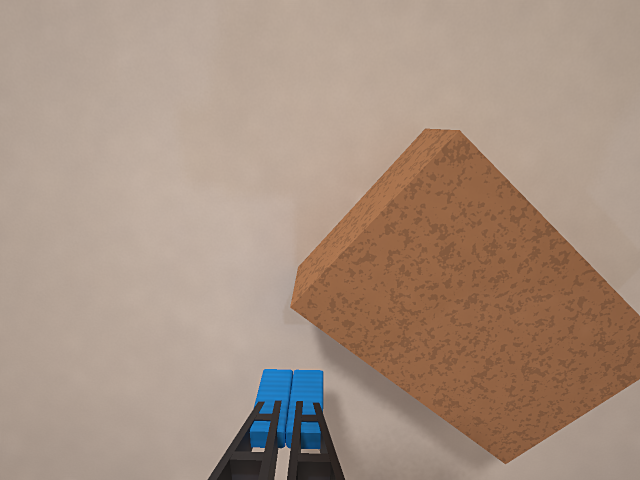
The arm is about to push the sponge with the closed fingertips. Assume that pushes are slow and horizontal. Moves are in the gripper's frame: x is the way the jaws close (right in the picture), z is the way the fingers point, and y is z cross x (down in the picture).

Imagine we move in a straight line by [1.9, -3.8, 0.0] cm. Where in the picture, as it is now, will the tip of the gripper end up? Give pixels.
[352, 282]

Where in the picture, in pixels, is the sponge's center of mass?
[467, 306]

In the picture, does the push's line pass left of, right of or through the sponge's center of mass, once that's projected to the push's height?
Left of it

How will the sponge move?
It slides, and turns clockwise by about 20° (seen from above).
